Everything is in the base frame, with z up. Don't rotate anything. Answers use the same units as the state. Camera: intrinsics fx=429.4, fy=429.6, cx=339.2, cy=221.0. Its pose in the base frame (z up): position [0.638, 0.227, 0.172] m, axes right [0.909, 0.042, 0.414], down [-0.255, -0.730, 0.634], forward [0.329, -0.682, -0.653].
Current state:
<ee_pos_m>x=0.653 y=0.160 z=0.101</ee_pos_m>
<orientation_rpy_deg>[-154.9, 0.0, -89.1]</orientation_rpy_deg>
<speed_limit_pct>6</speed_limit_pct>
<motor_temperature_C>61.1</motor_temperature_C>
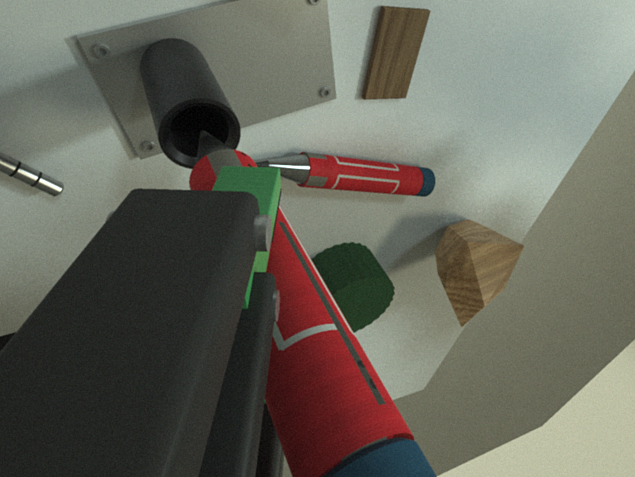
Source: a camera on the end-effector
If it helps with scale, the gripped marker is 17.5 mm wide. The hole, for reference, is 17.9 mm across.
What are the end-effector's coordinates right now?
x=0.653 y=0.160 z=0.101
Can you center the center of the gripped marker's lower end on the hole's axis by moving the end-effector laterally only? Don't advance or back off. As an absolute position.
x=0.653 y=0.156 z=0.101
